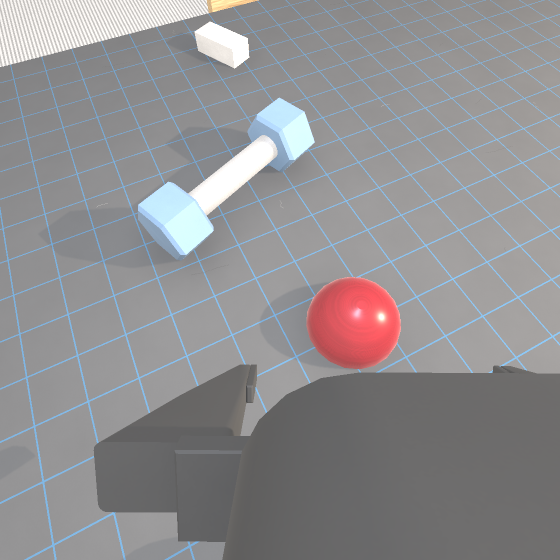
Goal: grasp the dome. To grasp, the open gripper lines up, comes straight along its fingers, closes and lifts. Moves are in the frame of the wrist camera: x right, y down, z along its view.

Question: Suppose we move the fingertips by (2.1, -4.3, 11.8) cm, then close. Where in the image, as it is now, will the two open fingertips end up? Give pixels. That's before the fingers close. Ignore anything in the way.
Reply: (295, 271) and (421, 271)

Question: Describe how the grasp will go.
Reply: The fingers miss it, and close on air.

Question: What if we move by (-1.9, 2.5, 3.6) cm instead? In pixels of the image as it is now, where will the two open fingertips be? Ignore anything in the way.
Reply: (223, 401) and (409, 402)

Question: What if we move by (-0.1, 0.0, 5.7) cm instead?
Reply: (262, 344) and (428, 345)

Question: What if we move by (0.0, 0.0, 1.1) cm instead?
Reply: (258, 365) and (476, 366)

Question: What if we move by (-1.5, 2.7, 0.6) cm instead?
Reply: (221, 432) and (446, 434)
